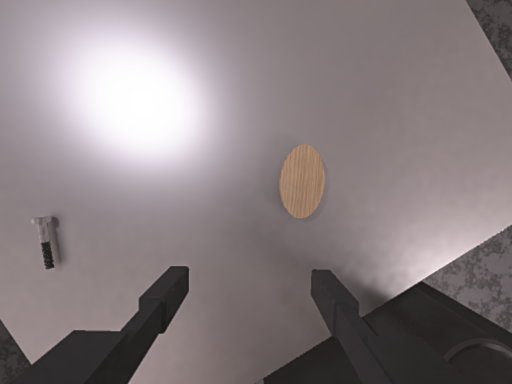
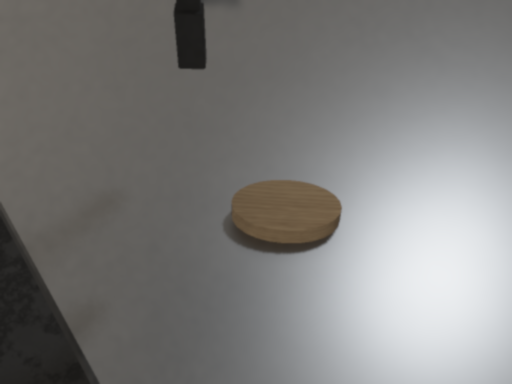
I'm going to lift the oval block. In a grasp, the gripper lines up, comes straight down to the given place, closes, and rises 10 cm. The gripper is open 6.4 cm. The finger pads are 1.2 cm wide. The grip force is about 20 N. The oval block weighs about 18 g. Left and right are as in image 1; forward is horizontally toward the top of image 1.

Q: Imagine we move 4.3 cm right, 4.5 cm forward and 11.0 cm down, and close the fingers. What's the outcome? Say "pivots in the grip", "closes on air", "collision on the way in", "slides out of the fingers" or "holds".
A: holds

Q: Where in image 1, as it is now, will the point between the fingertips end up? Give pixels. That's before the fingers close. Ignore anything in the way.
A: (295, 190)

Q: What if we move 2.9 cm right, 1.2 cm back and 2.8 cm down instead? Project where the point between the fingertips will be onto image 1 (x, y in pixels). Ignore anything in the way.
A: (295, 282)

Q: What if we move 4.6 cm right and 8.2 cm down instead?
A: (305, 243)

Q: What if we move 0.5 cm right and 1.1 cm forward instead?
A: (259, 261)

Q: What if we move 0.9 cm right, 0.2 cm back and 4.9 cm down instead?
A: (262, 256)

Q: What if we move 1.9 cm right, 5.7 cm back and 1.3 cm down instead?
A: (282, 367)

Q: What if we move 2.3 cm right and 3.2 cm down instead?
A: (285, 261)

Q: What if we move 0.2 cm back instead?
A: (250, 284)

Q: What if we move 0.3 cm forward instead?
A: (250, 275)
